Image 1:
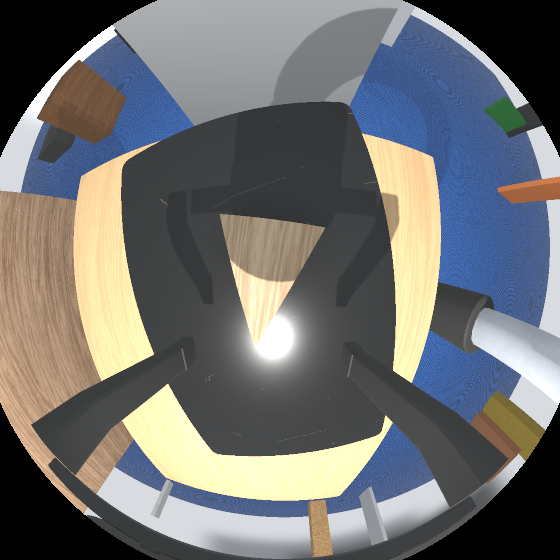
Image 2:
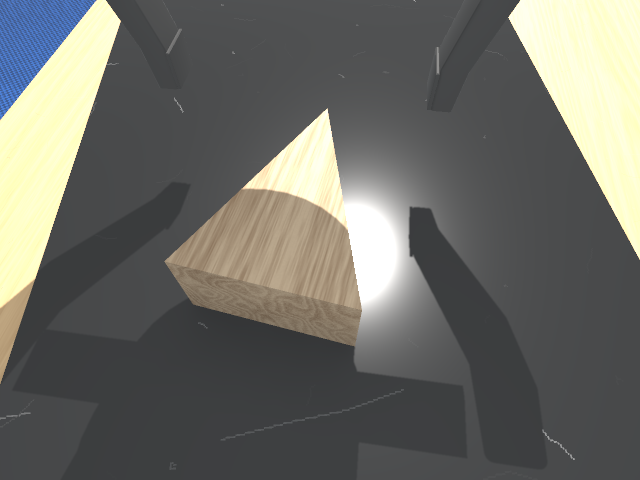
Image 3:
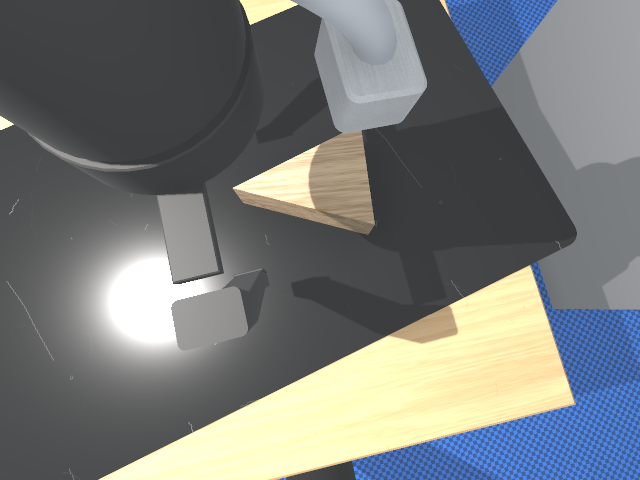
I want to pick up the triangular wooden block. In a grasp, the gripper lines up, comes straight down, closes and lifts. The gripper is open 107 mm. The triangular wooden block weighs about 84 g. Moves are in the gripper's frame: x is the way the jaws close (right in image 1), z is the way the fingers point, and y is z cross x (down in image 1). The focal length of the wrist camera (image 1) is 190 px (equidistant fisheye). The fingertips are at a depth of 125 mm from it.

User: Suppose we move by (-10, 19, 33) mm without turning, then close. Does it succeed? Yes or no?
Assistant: No
